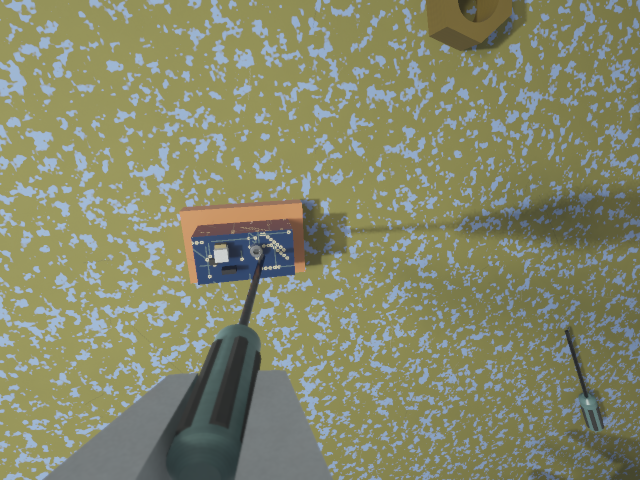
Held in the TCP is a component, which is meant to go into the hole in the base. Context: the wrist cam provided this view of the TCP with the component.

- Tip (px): (262,256)
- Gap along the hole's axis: 2.9 mm
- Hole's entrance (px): (256,251)

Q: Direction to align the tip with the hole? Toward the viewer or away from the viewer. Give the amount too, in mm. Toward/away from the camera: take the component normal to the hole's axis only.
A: 1.7 mm toward

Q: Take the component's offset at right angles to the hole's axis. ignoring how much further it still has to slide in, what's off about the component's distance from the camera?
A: it's too far
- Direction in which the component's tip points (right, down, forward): [-0.08, -0.25, 0.96]
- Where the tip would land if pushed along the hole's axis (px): (262,254)

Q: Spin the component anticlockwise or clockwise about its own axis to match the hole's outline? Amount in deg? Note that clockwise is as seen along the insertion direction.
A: Unclear from this view: somewhere between 19.0 deg clockwise and 23.0 deg anticlockwise. I'd look again from closer, or from another side.
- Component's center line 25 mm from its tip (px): (257,273)

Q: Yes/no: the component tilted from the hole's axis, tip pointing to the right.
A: Yes

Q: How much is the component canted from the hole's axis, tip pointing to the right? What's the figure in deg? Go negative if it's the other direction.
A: 6.2

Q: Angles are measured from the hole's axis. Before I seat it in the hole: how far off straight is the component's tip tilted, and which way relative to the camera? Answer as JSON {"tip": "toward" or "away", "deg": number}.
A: {"tip": "away", "deg": 2.6}
